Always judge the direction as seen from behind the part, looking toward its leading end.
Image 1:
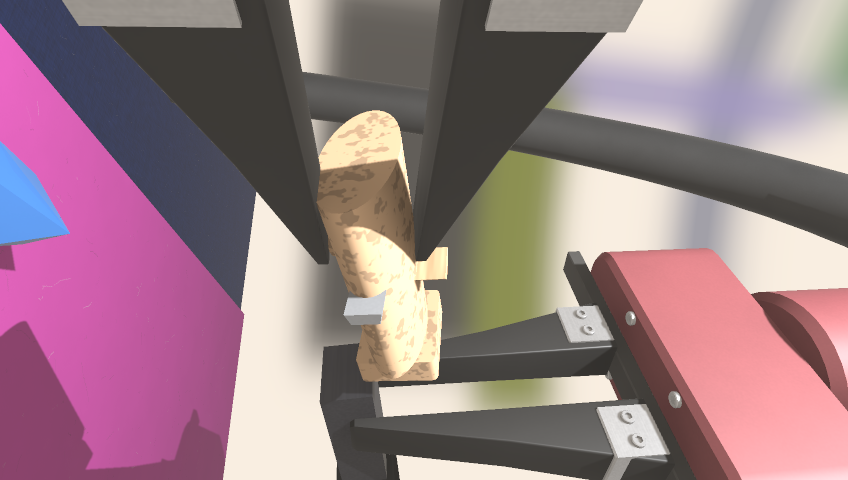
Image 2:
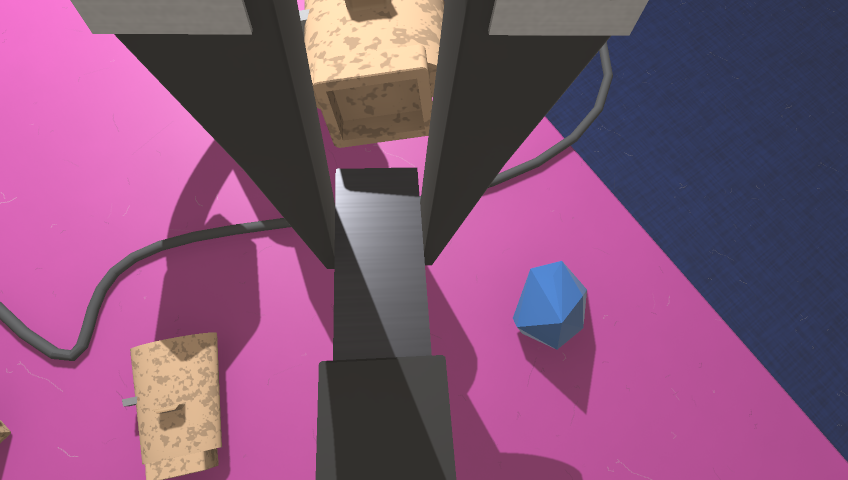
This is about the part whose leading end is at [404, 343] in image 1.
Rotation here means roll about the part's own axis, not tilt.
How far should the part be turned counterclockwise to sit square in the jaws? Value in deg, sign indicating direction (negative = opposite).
10

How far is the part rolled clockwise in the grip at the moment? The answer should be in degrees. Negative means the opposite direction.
10
